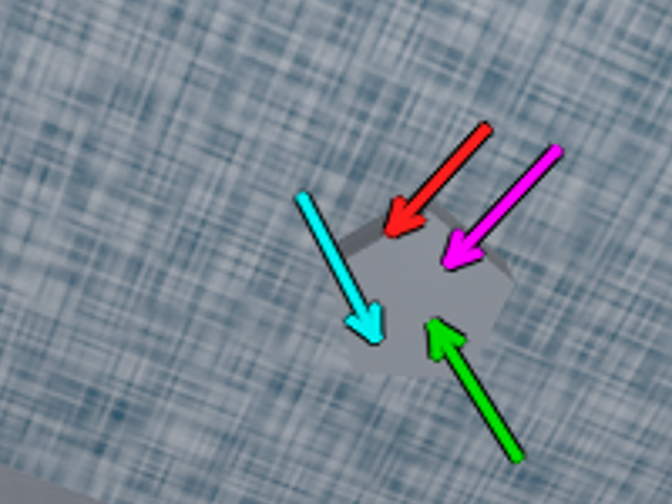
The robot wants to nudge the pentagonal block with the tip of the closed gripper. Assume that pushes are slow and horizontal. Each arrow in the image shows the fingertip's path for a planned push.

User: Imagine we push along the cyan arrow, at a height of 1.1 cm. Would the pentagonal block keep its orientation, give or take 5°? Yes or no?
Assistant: No
